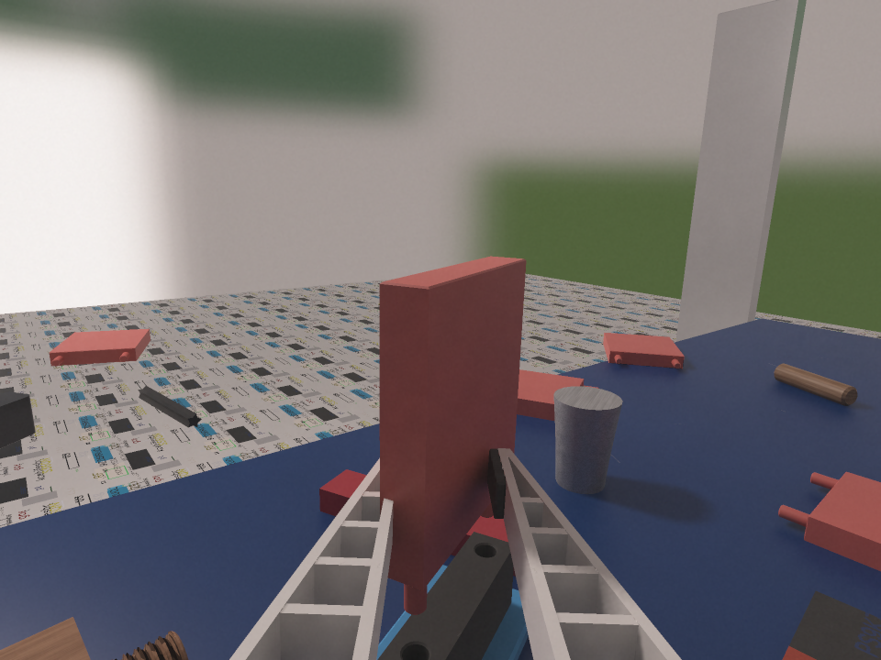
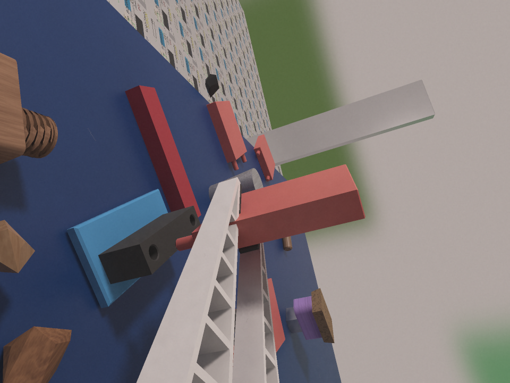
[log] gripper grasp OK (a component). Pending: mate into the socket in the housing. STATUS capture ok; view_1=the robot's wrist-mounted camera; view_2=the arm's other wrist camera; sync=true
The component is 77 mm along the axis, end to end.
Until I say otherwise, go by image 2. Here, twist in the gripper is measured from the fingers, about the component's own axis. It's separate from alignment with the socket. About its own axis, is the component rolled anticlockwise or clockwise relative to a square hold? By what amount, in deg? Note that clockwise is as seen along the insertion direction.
27° clockwise
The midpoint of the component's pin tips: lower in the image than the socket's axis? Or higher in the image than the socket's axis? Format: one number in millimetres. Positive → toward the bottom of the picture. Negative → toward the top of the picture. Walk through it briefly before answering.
Tip at [197, 227], socket at [176, 234]
Gap along the axis ≈ 12.0 mm
Pushed straight in, it lands at [176, 233]
Its miss has a component of 1.0 px toward the top of the picture
Scale that way ≈ 2.0 px/mm
Offset = 1.0 / 2.0 = 0.5 mm
So: -0.5
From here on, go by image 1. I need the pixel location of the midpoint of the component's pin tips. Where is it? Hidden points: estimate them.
[455, 554]
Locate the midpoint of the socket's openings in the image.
[455, 595]
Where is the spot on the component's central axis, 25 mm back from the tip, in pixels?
[458, 469]
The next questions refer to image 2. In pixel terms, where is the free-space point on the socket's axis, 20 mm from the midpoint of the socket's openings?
[211, 224]
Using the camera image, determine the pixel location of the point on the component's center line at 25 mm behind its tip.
[243, 215]
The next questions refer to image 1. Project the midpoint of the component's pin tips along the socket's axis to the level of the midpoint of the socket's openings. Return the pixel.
[454, 593]
